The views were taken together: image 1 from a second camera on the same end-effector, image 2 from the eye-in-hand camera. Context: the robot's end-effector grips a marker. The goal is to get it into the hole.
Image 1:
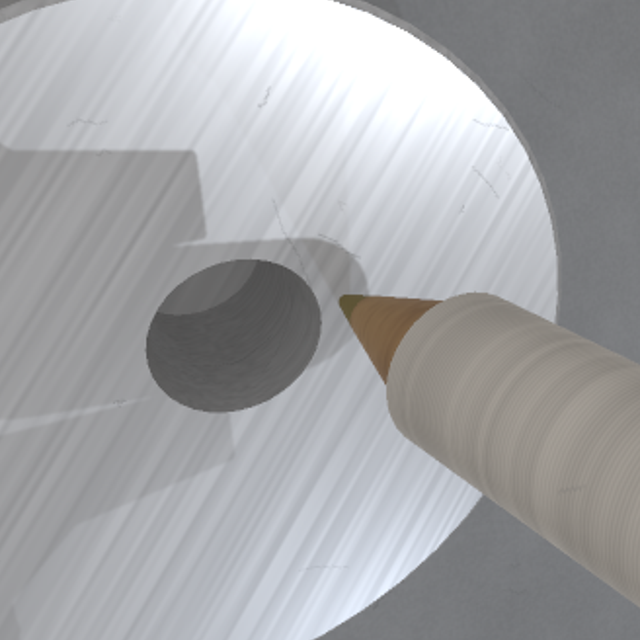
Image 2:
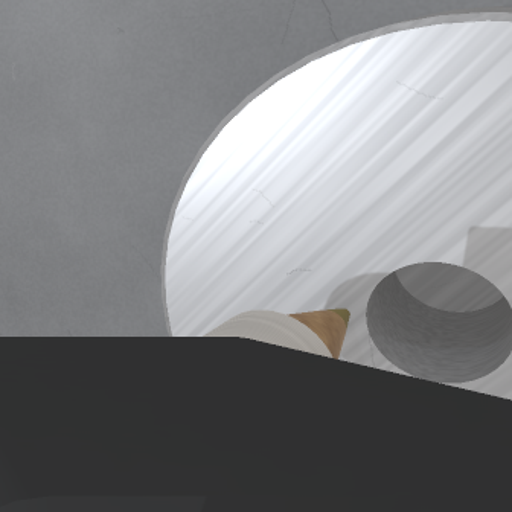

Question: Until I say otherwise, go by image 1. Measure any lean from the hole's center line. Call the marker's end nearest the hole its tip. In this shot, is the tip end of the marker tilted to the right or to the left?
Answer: It's tilted to the left.
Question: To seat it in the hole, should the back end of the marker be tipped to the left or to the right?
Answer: left
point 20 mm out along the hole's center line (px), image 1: [281, 412]
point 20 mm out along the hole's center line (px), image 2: [423, 378]
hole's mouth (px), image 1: [237, 336]
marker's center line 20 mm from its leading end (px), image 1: [435, 354]
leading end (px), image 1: [345, 301]
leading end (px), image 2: [344, 313]
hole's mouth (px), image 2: [437, 323]
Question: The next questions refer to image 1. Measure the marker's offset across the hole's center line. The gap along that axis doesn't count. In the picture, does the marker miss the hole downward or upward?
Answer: It misses upward in the picture.
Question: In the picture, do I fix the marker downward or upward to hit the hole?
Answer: Fix it downward in the picture.
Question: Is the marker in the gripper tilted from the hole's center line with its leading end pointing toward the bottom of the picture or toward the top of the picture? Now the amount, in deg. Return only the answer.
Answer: 1 degree down
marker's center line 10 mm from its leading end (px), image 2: [318, 334]
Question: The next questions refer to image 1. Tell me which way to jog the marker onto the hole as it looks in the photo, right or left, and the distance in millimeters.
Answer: Left, 11.2 millimeters
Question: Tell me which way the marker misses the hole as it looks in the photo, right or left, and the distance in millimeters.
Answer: Right, 11.2 millimeters
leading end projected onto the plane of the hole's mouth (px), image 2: [344, 312]
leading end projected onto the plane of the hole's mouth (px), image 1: [344, 300]
